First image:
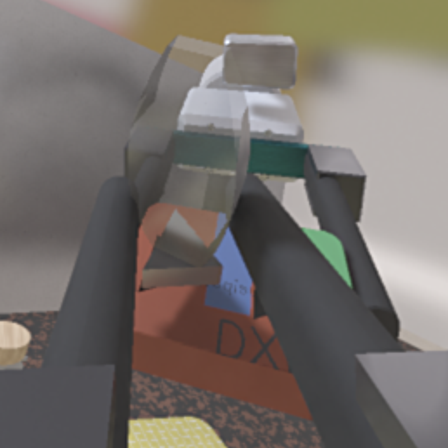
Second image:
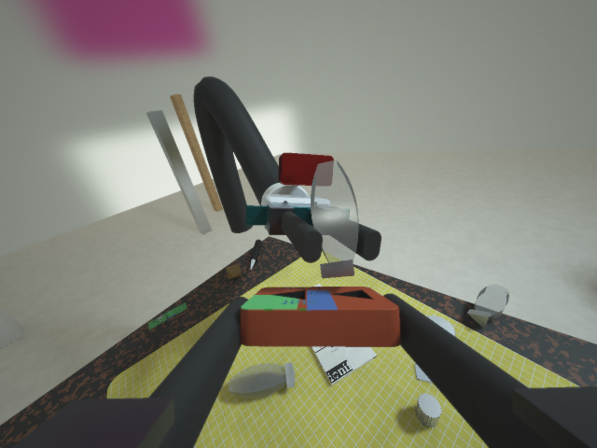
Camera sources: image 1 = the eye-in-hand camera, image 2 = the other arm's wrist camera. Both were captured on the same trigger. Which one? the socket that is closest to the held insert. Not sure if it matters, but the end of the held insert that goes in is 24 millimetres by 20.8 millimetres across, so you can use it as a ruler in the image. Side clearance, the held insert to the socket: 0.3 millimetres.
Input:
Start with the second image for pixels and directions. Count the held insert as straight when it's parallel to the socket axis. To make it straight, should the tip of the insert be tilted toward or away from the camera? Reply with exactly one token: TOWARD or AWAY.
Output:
AWAY

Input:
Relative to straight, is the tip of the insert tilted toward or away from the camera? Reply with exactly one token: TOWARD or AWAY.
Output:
TOWARD

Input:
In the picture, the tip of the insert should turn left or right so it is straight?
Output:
left

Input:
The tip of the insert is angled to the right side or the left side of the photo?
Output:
It is angled to the right side.

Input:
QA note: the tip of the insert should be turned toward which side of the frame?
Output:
Left

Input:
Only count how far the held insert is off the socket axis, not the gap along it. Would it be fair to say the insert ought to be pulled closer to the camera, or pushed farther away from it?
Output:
pulled

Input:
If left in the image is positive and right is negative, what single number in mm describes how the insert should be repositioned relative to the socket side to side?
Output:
-6.4 mm

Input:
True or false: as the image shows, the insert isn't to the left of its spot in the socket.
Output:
False
